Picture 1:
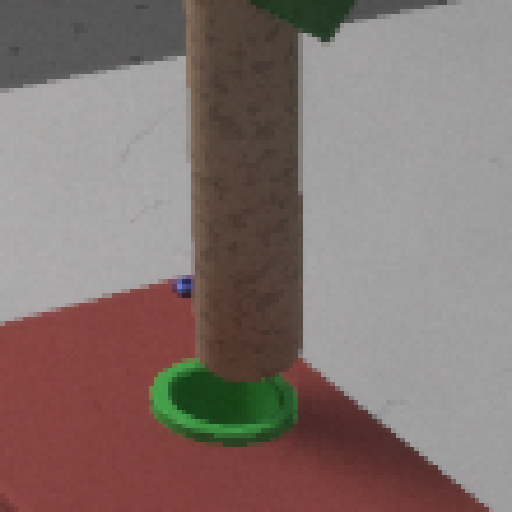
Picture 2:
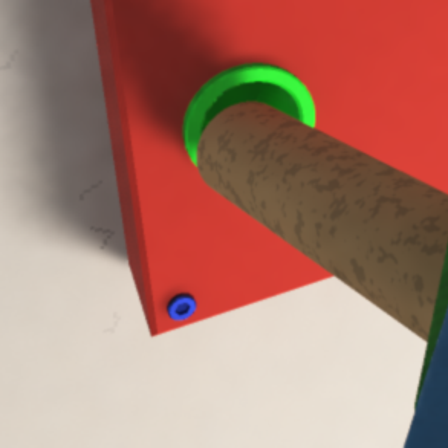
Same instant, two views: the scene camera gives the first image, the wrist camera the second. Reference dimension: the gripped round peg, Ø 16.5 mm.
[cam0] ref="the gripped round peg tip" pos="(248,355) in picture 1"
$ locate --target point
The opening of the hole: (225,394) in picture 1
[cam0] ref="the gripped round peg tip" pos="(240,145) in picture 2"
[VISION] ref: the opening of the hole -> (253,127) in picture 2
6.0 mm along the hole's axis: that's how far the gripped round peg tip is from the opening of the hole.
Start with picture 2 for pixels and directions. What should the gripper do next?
Tilt the gripped round peg's tail end 11° left and 4° toward the bottom of the picture, pivoting on its leading end. Move the gripped round peg 3.8 mm right. Then push it straight in.
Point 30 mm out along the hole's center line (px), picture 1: (244,226)
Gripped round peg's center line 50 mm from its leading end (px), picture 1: (244,94)
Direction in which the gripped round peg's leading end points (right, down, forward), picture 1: [0.12, 0.71, 0.69]
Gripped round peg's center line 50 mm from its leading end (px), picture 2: (404,243)
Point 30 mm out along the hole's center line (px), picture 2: (305,198)
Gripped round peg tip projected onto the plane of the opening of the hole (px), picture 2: (231,132)
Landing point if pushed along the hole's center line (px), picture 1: (244,388)
